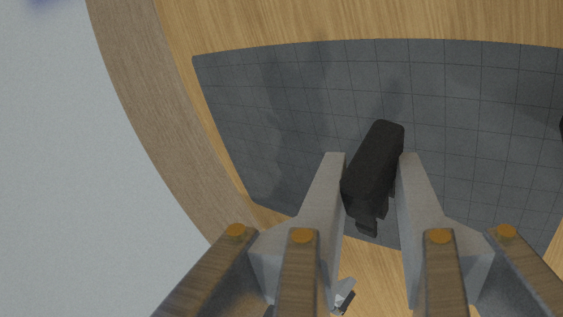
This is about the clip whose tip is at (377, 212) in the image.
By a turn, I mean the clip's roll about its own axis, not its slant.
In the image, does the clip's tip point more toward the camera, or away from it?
away

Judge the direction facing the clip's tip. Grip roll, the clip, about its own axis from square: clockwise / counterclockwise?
counterclockwise

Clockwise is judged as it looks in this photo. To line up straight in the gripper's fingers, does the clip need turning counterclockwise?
yes
